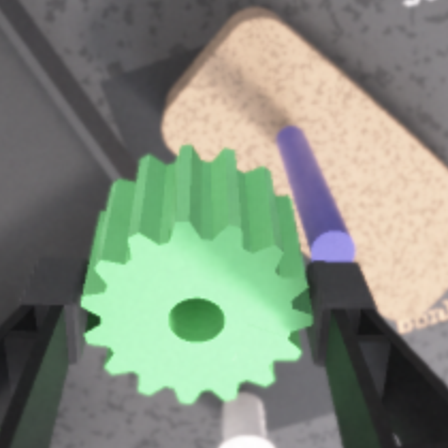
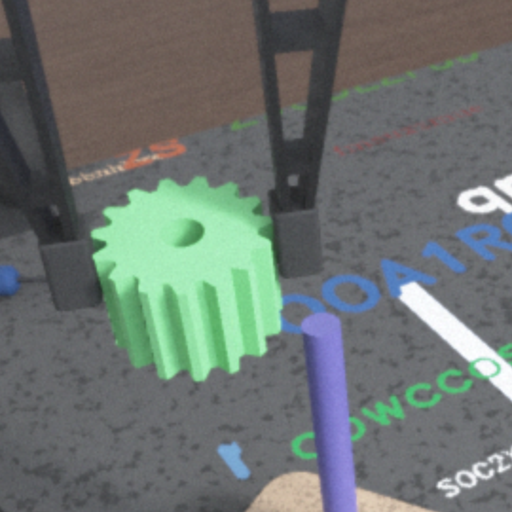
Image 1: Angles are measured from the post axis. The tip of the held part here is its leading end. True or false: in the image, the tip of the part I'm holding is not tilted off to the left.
True

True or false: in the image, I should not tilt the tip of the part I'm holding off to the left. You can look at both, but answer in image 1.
False

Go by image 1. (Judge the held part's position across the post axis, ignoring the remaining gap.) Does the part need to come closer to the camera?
No.

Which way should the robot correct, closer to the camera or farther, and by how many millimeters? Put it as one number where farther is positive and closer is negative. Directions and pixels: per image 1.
+9.4 mm

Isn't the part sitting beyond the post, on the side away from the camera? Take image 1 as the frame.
No

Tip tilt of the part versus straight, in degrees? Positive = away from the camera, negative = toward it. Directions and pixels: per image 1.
-9°

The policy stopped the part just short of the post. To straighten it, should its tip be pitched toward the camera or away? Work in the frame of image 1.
Its tip should be pitched away from the camera.

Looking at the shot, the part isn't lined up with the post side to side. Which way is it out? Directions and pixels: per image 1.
Left
